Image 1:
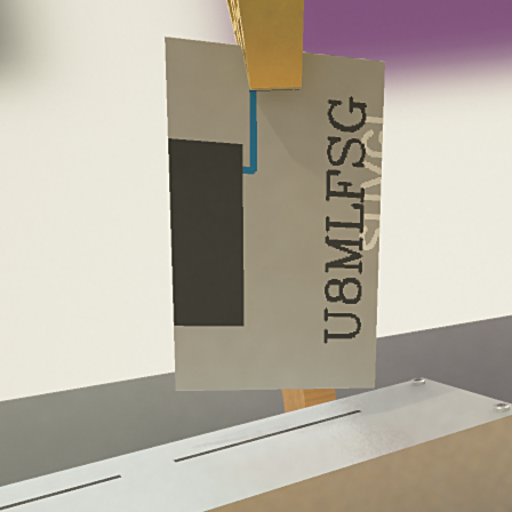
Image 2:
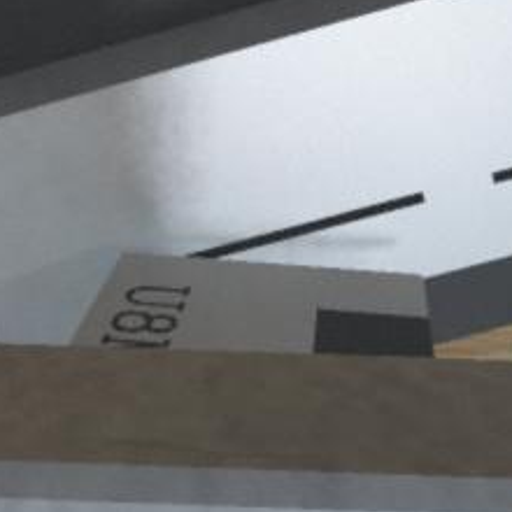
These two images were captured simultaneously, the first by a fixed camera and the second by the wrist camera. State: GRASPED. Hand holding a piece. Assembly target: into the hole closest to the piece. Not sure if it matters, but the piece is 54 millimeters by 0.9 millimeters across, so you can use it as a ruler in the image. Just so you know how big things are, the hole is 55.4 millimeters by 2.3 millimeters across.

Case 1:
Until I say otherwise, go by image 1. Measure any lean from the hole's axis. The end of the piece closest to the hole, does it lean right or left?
It leans left.
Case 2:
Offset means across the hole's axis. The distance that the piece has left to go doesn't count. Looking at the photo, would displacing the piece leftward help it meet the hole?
Yes
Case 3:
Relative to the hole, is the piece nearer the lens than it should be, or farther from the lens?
Farther
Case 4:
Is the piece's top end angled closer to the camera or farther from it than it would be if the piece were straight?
It's angled farther from the camera.
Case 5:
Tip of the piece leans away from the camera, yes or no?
No
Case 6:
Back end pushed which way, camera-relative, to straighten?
Toward the camera.
